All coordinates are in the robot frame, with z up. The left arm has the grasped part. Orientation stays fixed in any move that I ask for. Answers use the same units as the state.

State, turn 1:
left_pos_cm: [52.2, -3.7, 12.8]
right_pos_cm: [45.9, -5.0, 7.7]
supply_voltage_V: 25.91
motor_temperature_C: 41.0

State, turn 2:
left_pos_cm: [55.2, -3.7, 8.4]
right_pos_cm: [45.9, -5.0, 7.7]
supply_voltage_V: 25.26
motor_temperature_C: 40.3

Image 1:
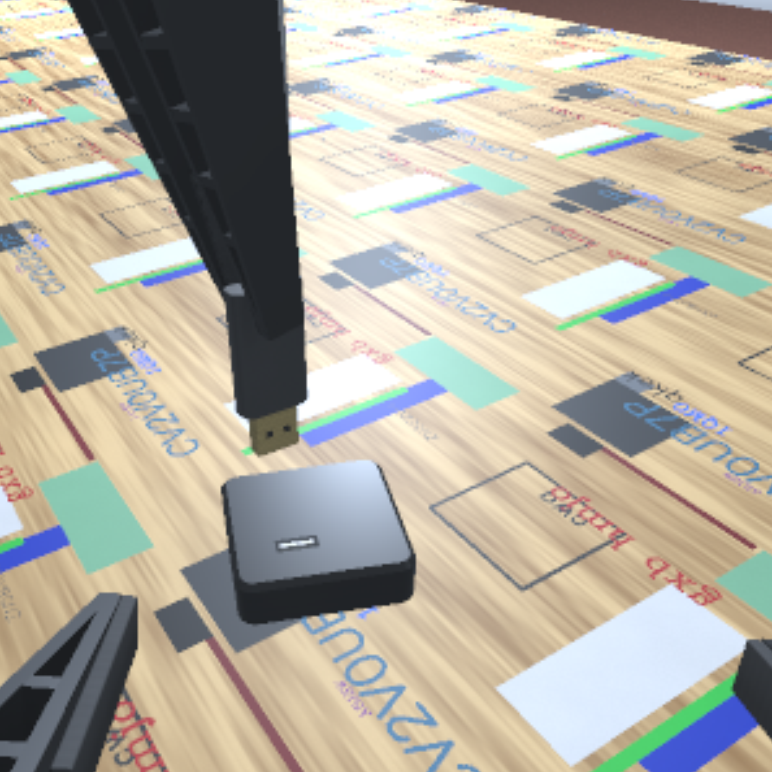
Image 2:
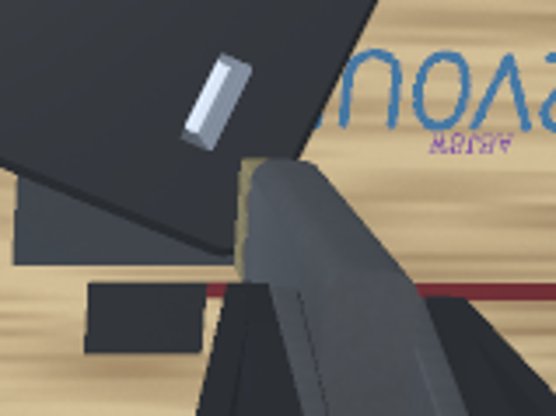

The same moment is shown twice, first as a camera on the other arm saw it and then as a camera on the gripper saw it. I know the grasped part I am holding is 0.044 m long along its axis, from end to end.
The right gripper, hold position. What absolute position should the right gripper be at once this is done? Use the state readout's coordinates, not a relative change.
[45.9, -5.0, 7.7]
